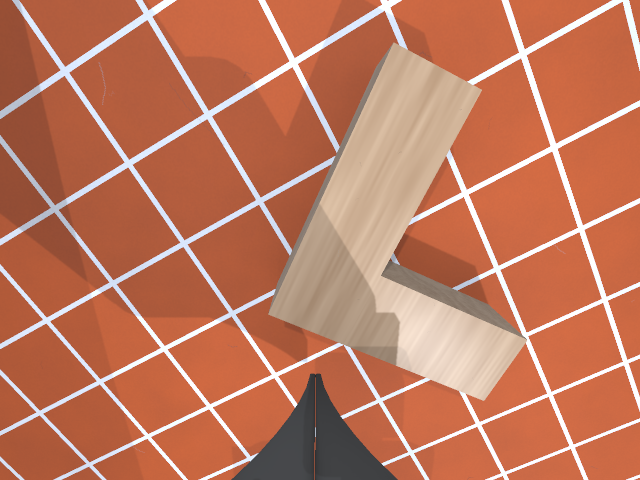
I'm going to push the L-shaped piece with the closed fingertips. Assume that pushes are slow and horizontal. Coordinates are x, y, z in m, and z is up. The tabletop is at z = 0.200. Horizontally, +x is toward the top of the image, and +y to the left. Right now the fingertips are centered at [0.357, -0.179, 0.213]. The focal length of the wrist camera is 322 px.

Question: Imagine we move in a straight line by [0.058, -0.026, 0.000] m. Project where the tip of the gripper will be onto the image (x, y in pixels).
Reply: [381, 256]

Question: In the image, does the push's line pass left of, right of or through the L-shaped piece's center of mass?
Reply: Through it

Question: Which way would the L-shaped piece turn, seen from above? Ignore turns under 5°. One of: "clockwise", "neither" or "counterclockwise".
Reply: neither

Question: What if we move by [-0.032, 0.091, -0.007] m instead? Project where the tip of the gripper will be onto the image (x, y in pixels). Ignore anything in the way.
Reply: [125, 431]

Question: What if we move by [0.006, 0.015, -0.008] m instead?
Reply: [282, 359]
